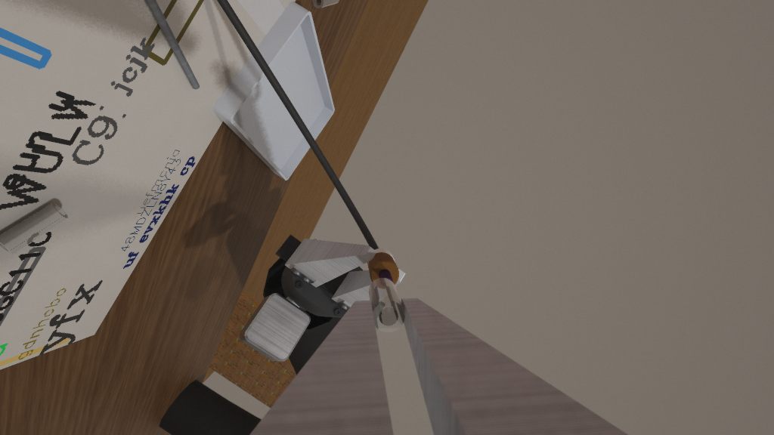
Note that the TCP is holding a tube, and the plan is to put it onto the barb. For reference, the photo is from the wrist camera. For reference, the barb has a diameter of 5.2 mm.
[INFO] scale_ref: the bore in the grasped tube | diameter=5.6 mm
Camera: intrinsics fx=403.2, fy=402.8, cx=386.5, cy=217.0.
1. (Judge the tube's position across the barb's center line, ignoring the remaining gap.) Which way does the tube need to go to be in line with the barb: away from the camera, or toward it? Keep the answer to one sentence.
It needs to go away from the camera.

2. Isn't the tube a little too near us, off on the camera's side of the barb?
Yes
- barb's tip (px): [387, 283]

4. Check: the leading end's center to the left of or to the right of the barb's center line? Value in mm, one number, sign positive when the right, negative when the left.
-2.7

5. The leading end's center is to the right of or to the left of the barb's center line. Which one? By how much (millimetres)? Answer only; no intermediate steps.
2.7 mm left
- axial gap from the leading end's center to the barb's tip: 20.8 mm
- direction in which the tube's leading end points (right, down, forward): [-0.08, -0.11, 0.99]
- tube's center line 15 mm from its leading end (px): [385, 304]
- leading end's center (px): [382, 290]
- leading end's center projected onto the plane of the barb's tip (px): [378, 276]
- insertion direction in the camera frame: [-0.08, -0.11, 0.99]

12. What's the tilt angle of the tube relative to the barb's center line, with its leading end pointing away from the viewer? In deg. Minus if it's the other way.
0
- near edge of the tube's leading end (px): [378, 278]
